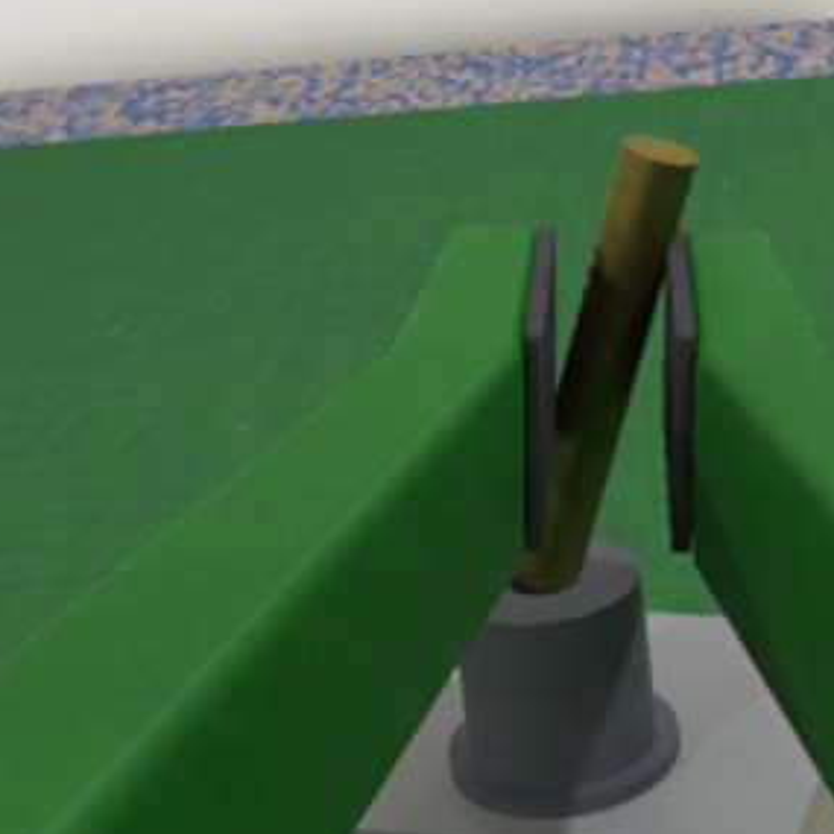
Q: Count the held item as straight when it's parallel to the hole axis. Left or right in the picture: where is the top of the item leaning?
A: Right
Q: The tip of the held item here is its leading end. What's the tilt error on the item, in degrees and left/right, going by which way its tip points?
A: 19° left
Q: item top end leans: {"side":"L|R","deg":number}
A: {"side":"R","deg":19}
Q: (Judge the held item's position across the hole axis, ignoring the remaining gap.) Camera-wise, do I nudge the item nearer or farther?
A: farther
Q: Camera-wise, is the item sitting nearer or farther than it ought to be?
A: nearer
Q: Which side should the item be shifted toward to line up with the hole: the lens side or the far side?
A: the far side
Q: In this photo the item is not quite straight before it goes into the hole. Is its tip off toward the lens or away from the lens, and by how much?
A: Away from the lens, 7°
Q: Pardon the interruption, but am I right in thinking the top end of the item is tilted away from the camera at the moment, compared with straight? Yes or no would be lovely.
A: No
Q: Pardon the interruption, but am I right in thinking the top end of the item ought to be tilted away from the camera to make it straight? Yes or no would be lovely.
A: Yes
